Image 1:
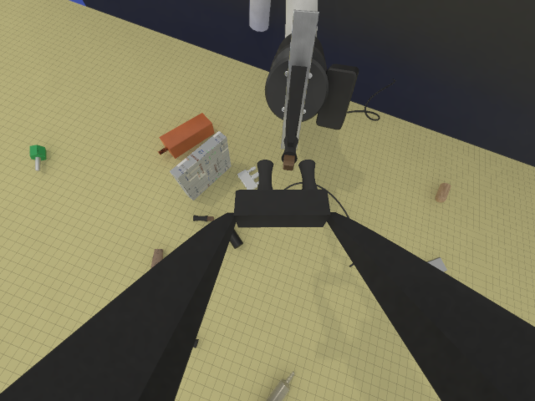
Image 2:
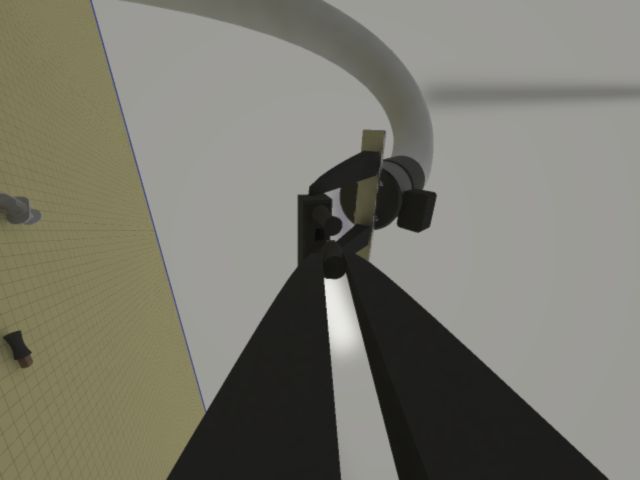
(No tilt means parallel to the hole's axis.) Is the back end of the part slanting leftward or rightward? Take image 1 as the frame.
It slants rightward.

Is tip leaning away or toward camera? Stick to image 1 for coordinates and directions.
toward

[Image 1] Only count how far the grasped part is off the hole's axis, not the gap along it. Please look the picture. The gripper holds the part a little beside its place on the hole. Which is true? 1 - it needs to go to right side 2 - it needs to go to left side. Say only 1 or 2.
2

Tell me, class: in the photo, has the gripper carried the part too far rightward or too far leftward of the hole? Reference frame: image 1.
It has carried it too far rightward.

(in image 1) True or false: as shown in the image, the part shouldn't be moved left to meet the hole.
False
